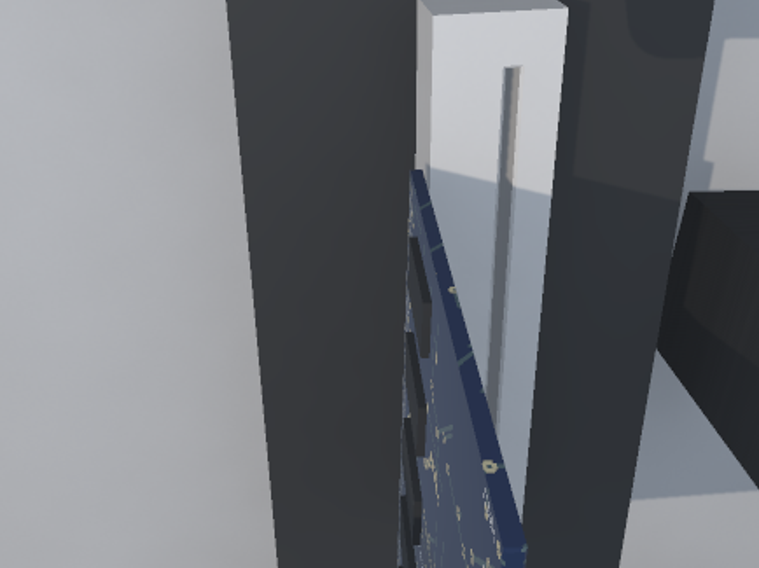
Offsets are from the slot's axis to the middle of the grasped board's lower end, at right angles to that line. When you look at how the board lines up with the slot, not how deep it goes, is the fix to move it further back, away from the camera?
No
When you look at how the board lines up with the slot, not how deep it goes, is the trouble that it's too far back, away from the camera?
Yes
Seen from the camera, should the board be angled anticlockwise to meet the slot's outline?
Yes
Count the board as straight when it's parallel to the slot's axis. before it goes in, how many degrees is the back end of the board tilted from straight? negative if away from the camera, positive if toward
+3°
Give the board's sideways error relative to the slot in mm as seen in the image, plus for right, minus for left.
-17.0 mm
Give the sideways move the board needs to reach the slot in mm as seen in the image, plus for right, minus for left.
+17.0 mm
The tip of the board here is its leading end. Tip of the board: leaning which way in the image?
Right
